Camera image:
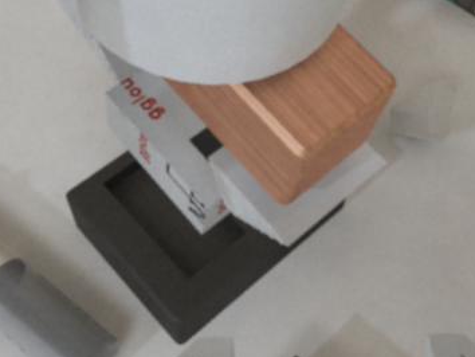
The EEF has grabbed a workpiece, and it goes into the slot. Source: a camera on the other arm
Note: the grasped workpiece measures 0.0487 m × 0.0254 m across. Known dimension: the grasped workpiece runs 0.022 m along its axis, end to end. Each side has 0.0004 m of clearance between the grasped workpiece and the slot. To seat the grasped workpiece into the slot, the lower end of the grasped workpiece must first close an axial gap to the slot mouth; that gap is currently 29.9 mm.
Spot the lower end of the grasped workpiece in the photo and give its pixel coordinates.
[184, 156]
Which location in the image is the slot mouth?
[173, 207]
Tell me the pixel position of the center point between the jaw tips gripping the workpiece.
[189, 136]
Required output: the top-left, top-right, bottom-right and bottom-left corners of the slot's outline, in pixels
[102, 183], [159, 143], [246, 232], [188, 279]
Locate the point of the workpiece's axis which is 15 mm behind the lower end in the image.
[186, 136]
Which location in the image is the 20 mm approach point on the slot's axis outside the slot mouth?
[169, 180]
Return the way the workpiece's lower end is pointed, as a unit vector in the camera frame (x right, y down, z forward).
[-0.16, 0.48, 0.86]
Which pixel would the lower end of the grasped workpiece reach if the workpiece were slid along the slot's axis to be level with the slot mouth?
[188, 199]
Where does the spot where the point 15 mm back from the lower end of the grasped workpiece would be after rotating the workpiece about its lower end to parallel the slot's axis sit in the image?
[182, 131]
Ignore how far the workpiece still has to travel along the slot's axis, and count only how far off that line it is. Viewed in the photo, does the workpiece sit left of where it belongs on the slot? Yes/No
No
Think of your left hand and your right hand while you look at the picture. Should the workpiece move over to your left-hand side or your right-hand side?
It should move over to the left-hand side.
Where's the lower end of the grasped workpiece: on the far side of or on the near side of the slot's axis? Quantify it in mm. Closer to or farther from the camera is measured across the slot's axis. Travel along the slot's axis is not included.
2 mm to the far side
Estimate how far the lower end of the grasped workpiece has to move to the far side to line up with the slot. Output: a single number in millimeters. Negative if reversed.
-2
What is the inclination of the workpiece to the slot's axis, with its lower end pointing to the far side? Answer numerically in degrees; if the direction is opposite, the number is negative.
6.9
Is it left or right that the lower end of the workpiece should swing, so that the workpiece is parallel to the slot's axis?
right
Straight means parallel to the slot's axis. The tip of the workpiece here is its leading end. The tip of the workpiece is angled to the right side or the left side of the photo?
It is angled to the left side.
